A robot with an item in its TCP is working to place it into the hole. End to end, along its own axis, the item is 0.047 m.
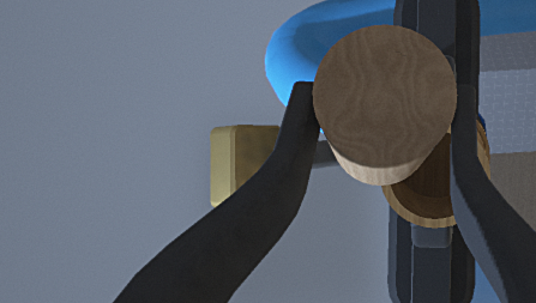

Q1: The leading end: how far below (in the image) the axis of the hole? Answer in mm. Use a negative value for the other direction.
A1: -13.5
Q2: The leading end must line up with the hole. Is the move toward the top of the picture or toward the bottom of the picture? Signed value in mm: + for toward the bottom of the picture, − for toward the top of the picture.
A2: 13.5
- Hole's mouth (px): (434, 175)
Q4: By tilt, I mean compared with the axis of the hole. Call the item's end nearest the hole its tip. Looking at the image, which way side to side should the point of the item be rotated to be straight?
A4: Right
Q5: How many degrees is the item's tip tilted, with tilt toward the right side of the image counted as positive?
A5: -7°
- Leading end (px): (380, 136)
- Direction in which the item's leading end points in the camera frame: [-0.08, 0.19, 0.98]
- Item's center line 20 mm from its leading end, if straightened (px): (370, 158)
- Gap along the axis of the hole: 14.6 mm
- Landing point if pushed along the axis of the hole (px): (386, 124)
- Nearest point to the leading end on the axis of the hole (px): (434, 192)
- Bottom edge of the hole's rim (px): (434, 219)
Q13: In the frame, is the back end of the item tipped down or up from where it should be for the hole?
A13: up
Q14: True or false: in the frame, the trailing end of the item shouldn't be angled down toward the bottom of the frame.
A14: False
